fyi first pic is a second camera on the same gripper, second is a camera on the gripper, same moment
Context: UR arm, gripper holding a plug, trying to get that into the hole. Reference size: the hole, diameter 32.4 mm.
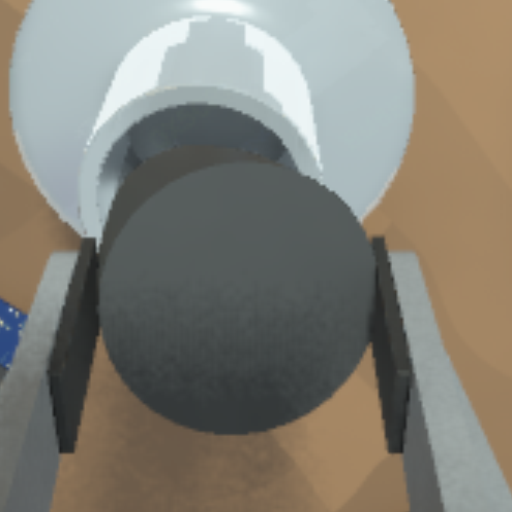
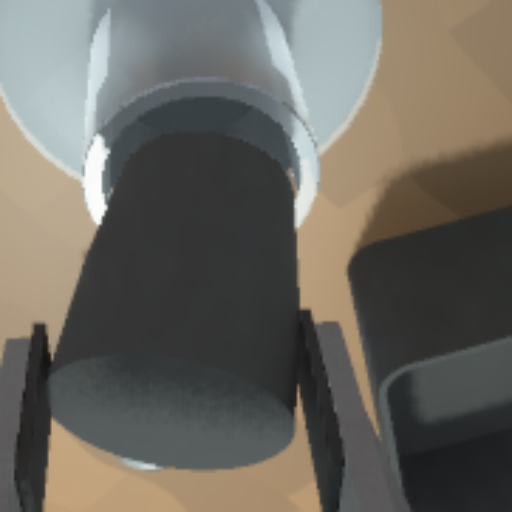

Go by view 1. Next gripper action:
Swing the plug's back end 9° to the left and 15° away from the viewer, pivoting on its leading end. Move the plug 2.6 mm toward the viewer. Then guide it straight in.

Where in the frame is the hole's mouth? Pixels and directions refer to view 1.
(199, 201)

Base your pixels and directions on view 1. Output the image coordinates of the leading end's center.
(195, 232)

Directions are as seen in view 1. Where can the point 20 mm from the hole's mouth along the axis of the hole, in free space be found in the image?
(192, 260)

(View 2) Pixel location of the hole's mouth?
(201, 183)

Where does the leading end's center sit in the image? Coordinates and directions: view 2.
(206, 192)

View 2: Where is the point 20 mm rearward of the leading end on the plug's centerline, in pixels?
(188, 300)

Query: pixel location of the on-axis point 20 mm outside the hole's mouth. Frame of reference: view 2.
(210, 265)

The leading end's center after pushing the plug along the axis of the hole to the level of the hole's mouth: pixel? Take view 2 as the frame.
(204, 169)

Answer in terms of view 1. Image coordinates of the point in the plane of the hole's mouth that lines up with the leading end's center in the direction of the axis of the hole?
(197, 215)

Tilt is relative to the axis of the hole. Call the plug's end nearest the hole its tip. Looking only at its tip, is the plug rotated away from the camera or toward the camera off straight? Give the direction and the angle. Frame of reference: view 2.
Toward the camera, 13°
